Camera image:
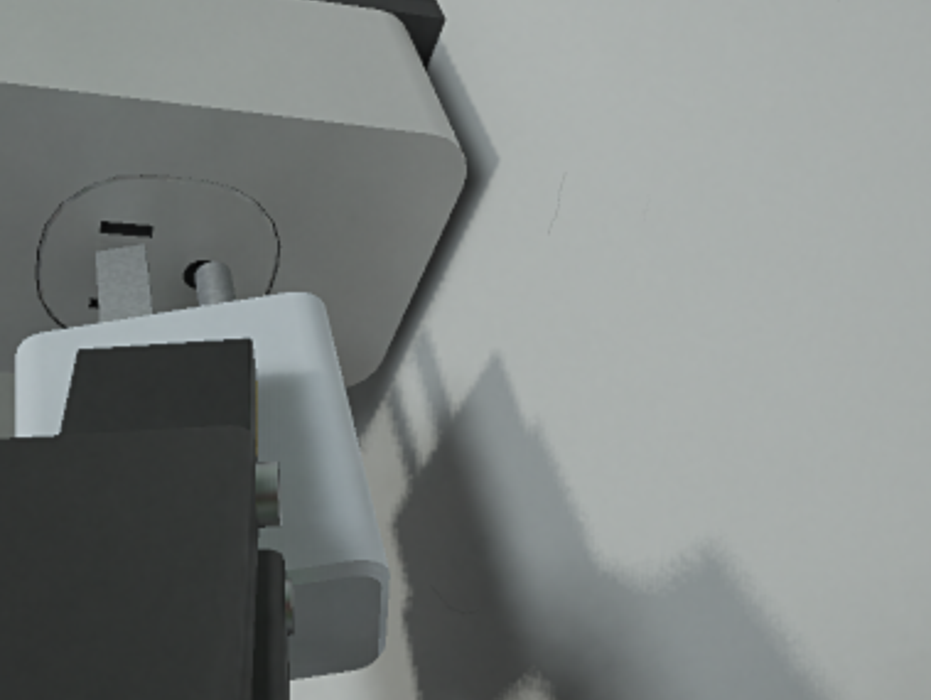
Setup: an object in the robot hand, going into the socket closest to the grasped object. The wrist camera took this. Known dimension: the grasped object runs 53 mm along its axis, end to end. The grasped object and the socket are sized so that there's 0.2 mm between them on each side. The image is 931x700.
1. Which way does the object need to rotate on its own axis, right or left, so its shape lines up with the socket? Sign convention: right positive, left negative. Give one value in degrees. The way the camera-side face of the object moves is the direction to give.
19
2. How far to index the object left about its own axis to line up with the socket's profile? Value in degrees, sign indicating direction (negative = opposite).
-19
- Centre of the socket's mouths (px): (158, 271)
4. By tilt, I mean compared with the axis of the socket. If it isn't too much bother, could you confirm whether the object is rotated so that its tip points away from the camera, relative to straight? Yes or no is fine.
No
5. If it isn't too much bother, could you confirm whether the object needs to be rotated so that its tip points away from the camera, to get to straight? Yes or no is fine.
Yes
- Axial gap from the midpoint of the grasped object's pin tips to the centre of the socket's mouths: 1.6 mm
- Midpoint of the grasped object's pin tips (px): (168, 279)
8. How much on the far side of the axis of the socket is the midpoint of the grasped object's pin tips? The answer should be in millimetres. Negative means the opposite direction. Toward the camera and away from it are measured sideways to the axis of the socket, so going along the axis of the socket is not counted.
0.3
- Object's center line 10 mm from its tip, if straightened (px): (176, 333)
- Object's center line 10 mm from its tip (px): (175, 335)
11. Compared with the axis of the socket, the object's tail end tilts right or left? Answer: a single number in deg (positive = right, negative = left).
-1
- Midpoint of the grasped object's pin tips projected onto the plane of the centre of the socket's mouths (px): (167, 272)
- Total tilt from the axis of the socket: 3°
